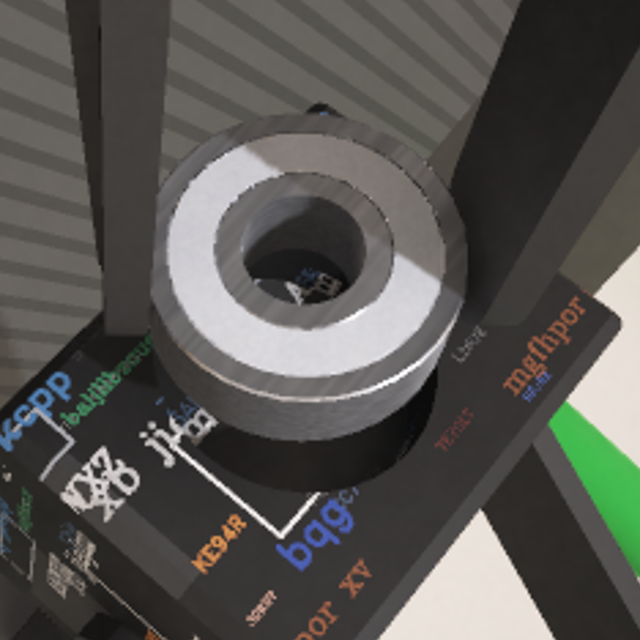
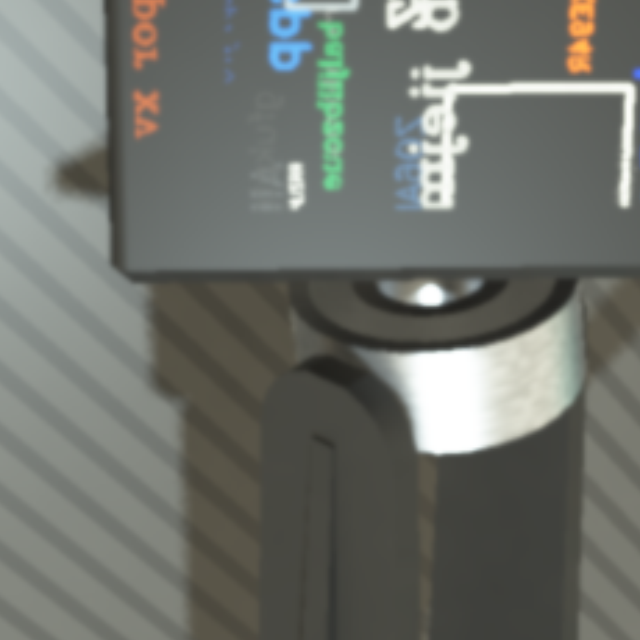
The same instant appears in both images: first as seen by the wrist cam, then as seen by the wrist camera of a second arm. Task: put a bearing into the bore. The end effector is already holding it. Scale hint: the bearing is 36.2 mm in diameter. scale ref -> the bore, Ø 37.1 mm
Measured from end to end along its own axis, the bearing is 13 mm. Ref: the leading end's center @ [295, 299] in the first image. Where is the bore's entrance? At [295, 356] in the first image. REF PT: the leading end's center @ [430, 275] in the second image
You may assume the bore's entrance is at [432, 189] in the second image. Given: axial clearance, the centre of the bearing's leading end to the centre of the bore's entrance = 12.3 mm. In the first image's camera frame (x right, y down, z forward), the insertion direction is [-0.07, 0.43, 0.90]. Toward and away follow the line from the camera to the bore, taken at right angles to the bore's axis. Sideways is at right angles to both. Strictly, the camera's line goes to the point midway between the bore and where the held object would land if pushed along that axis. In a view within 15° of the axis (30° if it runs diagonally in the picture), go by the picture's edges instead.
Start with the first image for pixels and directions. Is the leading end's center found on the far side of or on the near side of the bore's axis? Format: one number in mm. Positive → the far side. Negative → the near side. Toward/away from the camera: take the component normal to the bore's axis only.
0.4
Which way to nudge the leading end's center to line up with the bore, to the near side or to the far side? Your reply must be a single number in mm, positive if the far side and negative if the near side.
-0.4
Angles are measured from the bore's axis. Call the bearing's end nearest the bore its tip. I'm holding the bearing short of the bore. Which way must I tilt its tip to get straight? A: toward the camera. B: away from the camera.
A
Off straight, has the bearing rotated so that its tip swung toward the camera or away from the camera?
Away from the camera
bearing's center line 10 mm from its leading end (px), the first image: [301, 261]
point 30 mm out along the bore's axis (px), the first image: [356, 237]
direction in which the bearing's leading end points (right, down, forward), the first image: [0.09, 0.40, 0.91]
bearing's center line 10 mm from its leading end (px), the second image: [437, 345]
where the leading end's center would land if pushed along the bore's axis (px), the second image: [432, 181]
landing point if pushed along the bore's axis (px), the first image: [274, 343]
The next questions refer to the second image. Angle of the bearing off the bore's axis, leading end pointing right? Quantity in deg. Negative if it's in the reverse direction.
-7
